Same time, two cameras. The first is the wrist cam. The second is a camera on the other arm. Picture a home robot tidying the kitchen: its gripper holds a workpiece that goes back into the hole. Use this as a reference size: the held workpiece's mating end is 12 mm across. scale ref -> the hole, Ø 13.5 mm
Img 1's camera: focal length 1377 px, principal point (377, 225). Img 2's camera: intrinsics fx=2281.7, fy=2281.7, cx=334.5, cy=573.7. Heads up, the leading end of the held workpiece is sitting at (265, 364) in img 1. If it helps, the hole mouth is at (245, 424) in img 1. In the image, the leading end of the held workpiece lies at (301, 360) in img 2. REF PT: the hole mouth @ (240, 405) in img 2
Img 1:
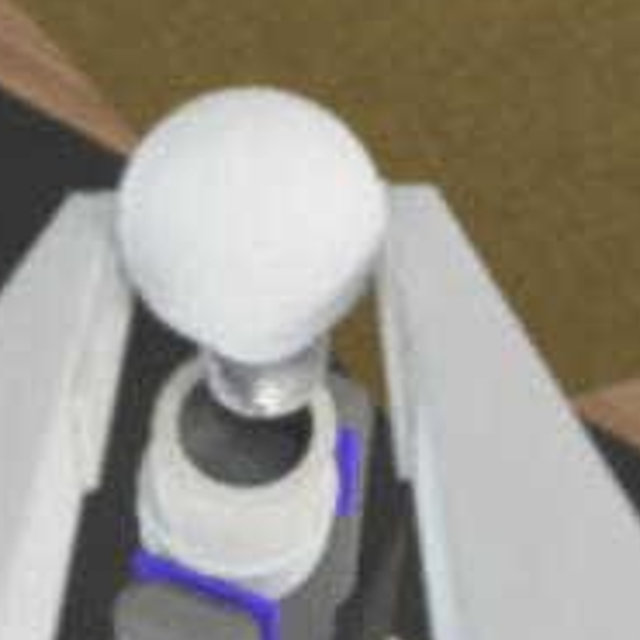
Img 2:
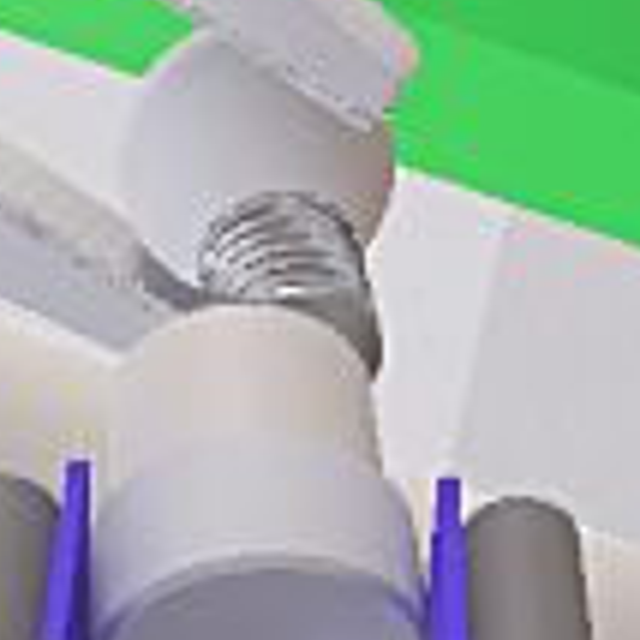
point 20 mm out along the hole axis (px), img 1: (257, 321)
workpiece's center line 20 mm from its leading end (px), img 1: (255, 254)
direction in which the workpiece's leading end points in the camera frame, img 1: [-0.02, 0.55, 0.84]
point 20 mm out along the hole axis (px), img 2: (224, 217)
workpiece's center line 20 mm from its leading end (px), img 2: (265, 200)
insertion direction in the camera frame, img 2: [0.09, 0.73, -0.68]
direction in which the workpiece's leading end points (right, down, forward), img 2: [0.15, 0.67, -0.73]
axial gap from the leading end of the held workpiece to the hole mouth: 5 mm
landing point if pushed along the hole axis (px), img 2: (306, 406)
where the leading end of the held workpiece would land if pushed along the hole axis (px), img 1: (263, 386)

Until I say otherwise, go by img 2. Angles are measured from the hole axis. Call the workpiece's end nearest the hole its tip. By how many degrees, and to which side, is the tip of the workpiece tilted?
4° to the right

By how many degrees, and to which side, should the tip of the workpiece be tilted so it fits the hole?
4° to the left

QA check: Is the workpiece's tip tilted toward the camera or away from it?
The tip is tilted 5° toward the camera.

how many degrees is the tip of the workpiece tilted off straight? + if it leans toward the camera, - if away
+5°

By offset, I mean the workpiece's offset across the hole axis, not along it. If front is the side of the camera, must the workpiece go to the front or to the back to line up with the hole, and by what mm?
To the front, 1 mm.

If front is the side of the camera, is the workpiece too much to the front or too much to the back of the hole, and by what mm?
Too much to the back, 1 mm.

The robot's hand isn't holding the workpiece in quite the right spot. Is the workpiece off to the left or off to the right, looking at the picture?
It's off to the right.

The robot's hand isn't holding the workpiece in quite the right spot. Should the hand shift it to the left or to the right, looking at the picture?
It should shift it to the left.
